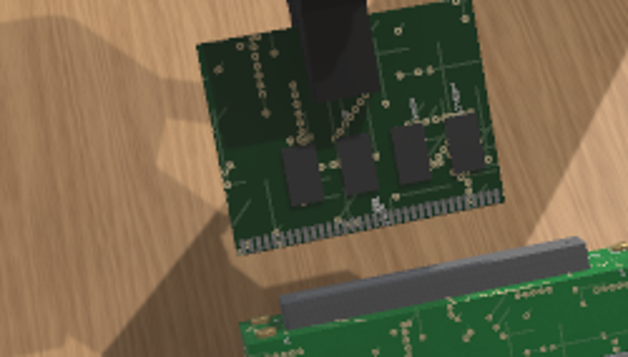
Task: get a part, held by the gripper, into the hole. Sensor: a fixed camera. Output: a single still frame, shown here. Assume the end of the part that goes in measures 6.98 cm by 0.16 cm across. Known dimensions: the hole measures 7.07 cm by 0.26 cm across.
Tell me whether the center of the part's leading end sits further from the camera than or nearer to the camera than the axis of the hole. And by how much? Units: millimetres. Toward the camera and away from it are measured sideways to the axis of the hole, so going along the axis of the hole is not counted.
Hard to tell from this view: somewhere between 9.0 mm nearer and 5.0 mm further. I'd look again from closer, or from another side.
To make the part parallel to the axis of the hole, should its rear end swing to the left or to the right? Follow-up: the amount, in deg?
0.0°
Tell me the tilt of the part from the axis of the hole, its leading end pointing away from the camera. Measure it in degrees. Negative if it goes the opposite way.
0.0
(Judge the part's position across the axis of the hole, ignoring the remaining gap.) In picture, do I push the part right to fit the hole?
Yes
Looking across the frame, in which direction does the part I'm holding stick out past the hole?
To the left.
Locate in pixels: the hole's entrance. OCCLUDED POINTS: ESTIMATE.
(433, 269)
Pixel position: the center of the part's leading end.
(373, 228)
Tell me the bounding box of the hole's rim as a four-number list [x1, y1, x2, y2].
[298, 242, 564, 296]
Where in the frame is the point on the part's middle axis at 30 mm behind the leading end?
(352, 112)
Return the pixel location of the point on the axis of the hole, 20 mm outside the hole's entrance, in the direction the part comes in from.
(420, 193)
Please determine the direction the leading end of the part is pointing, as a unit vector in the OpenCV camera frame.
[0.15, 0.96, 0.24]
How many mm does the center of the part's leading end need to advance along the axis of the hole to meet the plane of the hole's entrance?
13.3 mm
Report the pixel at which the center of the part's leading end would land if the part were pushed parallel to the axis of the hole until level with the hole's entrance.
(382, 279)
